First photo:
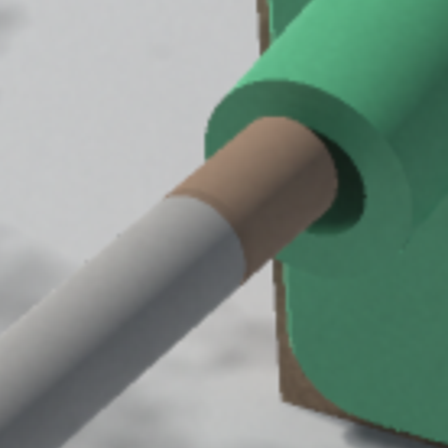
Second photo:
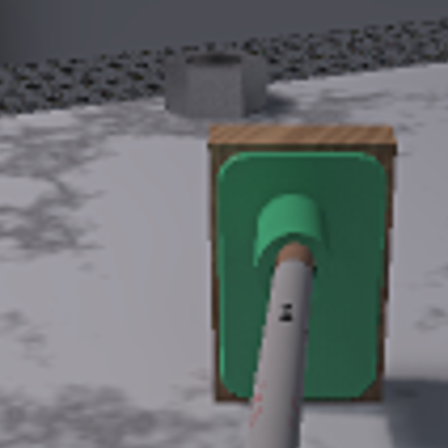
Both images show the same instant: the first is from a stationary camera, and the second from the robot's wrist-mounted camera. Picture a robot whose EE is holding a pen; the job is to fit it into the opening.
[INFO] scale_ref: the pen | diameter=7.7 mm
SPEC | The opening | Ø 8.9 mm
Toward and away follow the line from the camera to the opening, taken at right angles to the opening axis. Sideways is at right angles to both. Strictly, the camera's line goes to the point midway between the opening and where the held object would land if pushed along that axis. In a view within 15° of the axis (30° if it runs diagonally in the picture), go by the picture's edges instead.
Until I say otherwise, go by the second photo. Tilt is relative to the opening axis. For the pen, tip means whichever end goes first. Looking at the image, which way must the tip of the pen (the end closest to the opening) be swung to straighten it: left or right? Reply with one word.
left
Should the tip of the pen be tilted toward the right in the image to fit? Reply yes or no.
no
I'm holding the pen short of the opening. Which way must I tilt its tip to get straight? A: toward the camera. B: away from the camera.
A
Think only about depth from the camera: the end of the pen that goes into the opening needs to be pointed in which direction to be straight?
Toward the camera
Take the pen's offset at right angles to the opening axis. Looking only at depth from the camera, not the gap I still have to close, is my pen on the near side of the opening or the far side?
It's on the near side.
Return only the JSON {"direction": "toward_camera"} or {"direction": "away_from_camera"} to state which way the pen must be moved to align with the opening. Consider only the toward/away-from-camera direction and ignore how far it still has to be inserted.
{"direction": "away_from_camera"}
